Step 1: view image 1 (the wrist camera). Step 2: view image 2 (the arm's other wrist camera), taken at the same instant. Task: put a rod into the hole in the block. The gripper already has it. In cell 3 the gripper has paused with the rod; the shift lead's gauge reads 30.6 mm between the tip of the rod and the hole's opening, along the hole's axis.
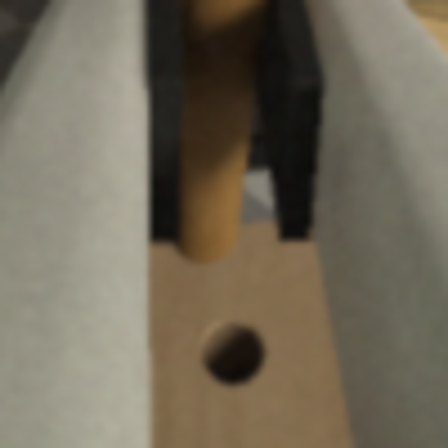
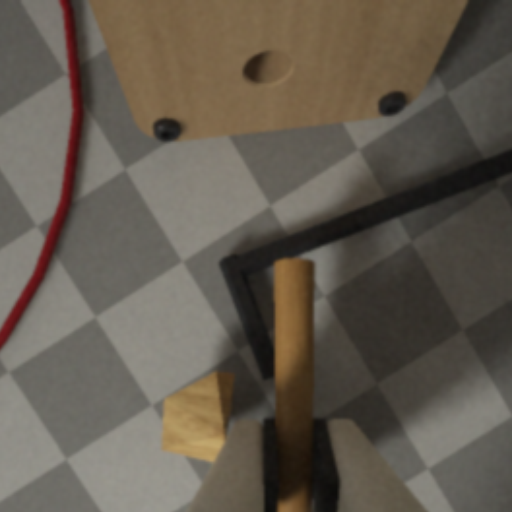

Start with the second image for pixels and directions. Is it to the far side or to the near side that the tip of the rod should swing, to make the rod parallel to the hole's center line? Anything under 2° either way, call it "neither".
far side

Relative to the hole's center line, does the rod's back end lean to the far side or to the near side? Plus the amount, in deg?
far side, 5°

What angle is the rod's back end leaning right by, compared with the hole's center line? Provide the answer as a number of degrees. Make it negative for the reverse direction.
-7

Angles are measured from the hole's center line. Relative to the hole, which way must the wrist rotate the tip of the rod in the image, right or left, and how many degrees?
Left, 7 degrees

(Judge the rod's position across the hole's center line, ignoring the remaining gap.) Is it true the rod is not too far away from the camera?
No

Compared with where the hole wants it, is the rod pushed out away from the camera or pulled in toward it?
Pushed out

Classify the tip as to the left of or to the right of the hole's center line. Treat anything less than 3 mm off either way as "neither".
neither

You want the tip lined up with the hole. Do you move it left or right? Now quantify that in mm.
left, 0.6 mm
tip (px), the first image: (203, 233)
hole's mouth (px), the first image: (231, 352)
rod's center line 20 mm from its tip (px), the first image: (210, 136)
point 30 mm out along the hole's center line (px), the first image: (214, 274)
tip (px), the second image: (294, 262)
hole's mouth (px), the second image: (268, 69)
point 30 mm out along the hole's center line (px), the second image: (290, 251)
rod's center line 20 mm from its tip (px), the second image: (294, 374)
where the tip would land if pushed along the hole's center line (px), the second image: (273, 86)
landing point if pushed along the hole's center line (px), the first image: (222, 318)

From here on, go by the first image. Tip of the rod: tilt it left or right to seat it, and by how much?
Right by 8°

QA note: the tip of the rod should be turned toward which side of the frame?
Right
